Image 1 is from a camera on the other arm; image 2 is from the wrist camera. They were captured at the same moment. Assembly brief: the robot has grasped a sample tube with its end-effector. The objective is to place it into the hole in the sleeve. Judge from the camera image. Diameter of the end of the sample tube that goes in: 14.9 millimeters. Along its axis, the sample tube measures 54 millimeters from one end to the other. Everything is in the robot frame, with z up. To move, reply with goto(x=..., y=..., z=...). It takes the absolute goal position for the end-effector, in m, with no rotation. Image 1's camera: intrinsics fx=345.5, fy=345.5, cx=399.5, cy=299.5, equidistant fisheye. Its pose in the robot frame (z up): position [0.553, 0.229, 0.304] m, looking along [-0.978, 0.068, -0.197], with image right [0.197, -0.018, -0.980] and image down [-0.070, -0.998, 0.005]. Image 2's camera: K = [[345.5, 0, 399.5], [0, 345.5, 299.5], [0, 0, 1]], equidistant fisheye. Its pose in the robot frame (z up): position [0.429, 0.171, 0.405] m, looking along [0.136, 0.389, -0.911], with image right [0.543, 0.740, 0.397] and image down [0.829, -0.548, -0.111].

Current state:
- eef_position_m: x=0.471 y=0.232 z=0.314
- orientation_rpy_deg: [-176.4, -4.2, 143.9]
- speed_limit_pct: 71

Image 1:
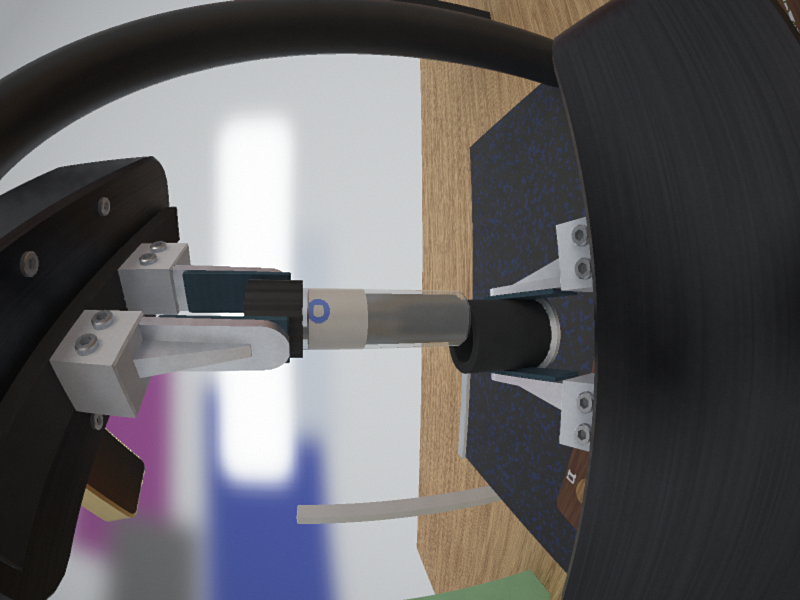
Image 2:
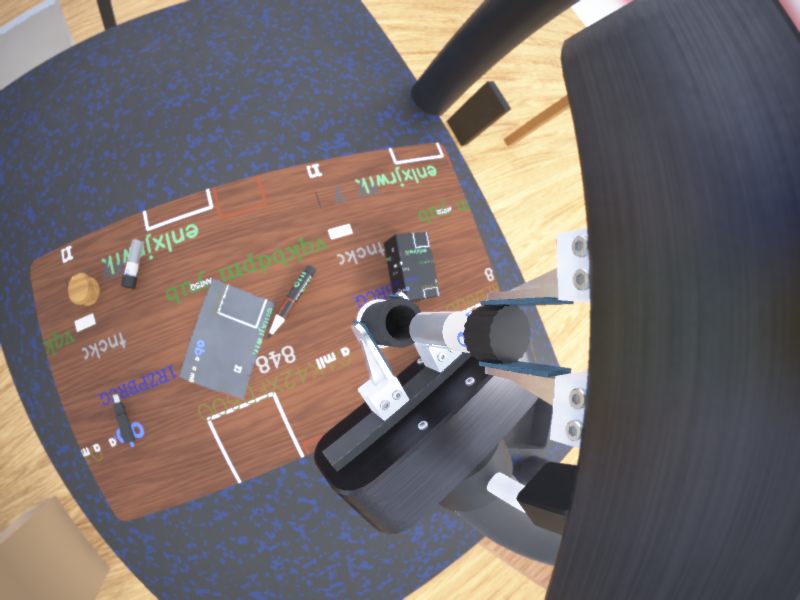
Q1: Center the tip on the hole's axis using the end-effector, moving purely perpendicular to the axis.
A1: goto(x=0.464, y=0.227, z=0.314)
